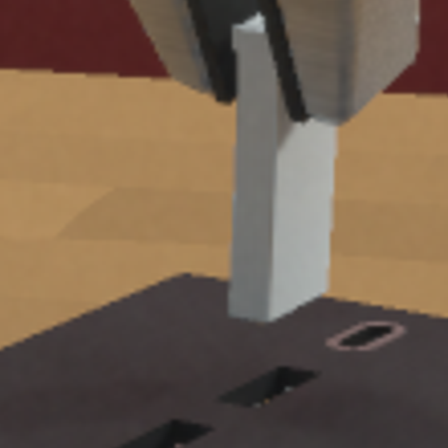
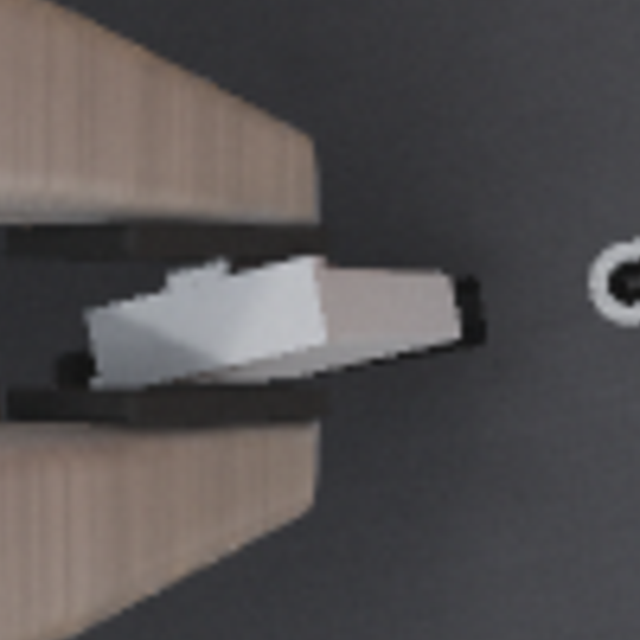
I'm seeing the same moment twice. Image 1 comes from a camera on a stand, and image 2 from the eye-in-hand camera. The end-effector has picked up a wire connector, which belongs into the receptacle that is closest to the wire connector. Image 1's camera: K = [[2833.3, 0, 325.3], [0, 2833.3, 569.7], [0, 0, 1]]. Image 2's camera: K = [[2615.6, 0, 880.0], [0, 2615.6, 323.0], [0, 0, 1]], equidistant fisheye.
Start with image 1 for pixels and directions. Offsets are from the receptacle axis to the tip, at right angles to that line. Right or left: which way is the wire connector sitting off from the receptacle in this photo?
right
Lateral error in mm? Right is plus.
0.9 mm
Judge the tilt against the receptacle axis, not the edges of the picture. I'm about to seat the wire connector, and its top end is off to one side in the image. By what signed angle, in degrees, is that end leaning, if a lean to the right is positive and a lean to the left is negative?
2°
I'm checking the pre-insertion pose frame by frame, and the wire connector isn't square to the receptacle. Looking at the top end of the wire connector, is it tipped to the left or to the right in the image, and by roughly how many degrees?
To the right, about 2°
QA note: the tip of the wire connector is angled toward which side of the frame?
Left
